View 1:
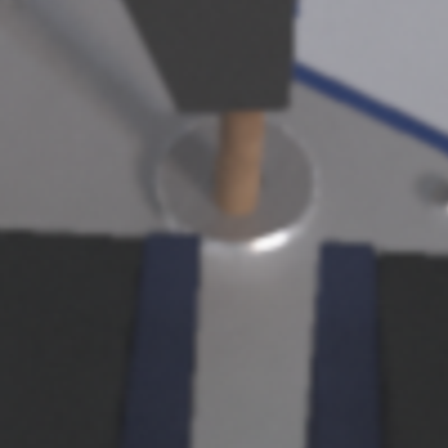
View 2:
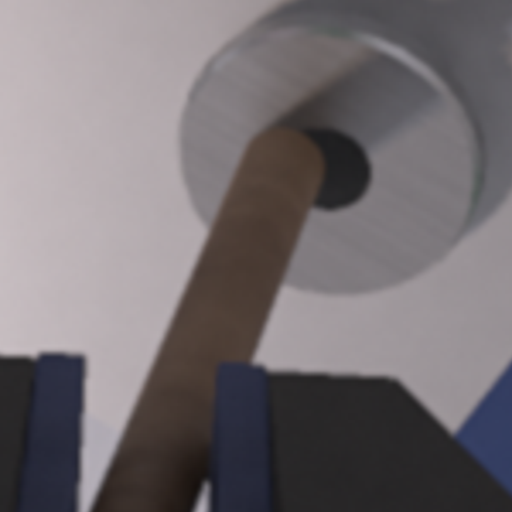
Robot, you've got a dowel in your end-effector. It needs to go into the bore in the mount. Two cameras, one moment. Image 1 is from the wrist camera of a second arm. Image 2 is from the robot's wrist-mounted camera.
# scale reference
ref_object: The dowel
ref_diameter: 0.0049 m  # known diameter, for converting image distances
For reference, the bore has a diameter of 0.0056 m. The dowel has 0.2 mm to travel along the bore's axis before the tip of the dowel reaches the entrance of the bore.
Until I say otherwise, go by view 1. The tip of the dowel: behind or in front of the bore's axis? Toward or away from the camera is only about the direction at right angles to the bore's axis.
in front
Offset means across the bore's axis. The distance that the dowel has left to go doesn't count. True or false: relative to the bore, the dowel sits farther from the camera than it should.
False
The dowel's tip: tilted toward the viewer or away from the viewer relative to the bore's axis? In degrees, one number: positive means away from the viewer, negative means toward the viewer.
0.0
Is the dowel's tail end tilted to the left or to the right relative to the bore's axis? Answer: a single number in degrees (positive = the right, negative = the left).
0.0
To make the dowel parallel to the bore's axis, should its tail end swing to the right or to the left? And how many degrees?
0.0 degrees
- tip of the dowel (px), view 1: (235, 197)
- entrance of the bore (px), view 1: (237, 179)
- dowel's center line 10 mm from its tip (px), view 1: (239, 146)
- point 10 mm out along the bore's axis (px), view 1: (241, 127)
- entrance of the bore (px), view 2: (324, 169)
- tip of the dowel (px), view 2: (282, 164)
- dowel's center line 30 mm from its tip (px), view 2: (162, 461)
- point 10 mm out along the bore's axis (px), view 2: (291, 258)
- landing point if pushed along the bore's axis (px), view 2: (283, 163)
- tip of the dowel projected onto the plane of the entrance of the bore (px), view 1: (235, 197)
